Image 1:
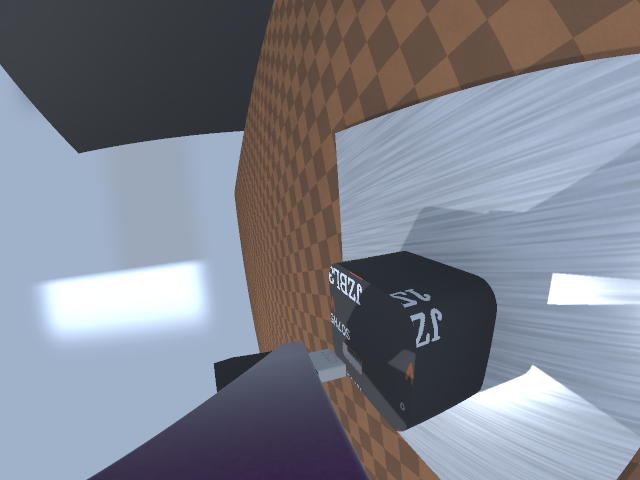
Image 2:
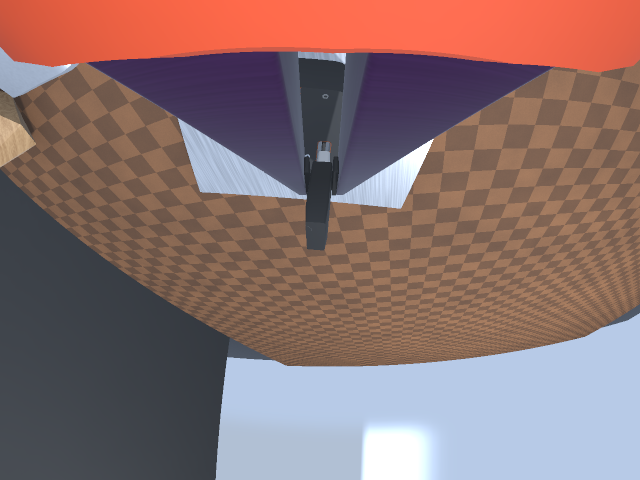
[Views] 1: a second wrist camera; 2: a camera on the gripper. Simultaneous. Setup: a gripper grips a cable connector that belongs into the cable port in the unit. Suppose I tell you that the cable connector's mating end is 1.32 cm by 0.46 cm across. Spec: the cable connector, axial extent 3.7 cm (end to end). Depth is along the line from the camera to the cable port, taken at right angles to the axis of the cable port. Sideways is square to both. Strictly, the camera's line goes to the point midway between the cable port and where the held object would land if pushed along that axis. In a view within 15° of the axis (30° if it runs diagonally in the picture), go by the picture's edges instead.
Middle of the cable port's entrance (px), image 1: (351, 357)
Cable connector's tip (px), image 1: (337, 361)
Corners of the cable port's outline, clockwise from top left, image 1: (342, 341), (361, 361), (361, 375), (343, 353)
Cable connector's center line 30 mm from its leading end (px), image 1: (241, 381)
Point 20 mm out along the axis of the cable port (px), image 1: (290, 373)
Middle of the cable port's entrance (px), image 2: (323, 153)
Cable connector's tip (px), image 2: (324, 162)
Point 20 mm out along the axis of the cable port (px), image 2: (321, 188)
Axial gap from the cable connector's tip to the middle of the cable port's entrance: 4.6 mm
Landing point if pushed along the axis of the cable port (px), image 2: (324, 155)
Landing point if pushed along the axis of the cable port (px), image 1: (350, 358)
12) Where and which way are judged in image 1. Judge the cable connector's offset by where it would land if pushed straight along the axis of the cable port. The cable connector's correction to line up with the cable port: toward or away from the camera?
Toward
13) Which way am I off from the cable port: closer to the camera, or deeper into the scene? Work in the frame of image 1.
Deeper into the scene.
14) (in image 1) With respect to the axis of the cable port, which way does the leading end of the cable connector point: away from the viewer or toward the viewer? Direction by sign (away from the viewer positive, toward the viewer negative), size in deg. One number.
3
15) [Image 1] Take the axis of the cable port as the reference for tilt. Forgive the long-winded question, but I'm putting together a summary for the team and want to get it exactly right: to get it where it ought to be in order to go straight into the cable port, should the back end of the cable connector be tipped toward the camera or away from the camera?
Away
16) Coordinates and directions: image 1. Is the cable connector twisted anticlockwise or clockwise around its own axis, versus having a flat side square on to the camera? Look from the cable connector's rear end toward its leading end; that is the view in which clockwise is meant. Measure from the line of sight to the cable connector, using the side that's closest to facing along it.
Clockwise
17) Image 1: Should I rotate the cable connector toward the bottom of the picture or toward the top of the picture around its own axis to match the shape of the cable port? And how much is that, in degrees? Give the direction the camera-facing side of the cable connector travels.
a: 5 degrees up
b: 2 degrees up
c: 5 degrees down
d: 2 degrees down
c
